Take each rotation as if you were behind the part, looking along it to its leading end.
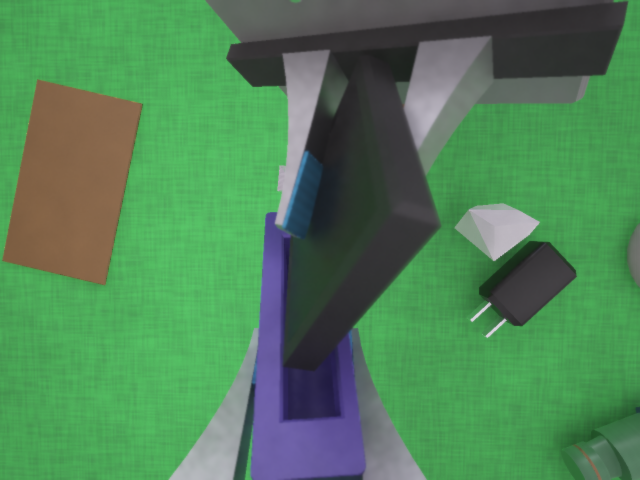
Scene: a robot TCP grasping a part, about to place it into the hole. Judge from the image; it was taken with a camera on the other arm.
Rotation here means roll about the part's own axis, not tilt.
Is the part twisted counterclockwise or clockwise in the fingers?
Counterclockwise
